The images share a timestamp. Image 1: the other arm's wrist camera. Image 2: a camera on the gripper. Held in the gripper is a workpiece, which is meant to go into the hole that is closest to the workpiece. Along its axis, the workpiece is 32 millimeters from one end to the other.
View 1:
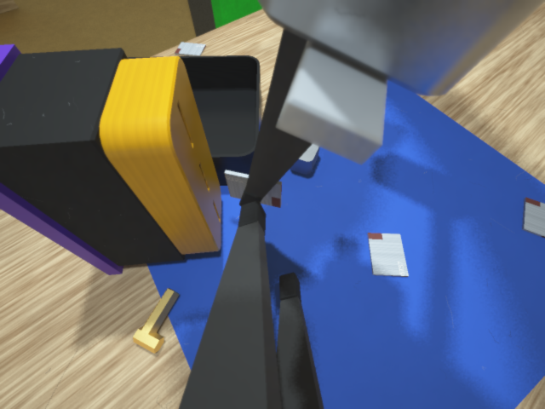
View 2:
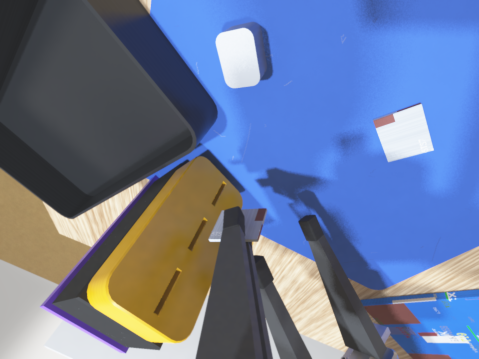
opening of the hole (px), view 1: [204, 177]
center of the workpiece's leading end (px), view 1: [227, 184]
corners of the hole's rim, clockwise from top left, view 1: [199, 161], [209, 188], [209, 191], [199, 165]
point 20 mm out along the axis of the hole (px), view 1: [239, 175]
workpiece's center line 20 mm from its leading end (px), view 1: [260, 191]
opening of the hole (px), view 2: [198, 233]
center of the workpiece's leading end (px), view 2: [215, 225]
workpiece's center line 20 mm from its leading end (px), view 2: [244, 224]
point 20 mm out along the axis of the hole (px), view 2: [218, 225]
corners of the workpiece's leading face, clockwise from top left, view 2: [221, 210], [222, 212], [209, 241], [208, 239]
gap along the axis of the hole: 12.6 mm
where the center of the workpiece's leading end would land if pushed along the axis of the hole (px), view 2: [203, 229]
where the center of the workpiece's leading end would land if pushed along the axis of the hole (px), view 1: [206, 185]
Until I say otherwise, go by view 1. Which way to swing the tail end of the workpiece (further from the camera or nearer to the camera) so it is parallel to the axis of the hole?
further
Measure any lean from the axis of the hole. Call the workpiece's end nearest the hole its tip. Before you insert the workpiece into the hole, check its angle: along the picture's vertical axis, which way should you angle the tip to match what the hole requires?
Down
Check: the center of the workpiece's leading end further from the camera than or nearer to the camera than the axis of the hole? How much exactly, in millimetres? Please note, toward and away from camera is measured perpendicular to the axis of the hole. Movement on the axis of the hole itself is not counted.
2.5 mm further
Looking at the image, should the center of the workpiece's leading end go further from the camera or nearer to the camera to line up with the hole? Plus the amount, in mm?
2.5 mm nearer
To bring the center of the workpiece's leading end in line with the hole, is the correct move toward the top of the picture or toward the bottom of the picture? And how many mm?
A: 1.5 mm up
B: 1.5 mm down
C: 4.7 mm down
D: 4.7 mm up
D
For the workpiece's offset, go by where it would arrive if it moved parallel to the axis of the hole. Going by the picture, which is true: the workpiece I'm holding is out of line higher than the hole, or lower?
lower
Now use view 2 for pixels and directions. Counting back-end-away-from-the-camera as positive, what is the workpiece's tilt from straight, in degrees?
12 degrees
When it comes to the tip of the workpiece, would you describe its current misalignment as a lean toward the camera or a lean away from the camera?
Toward
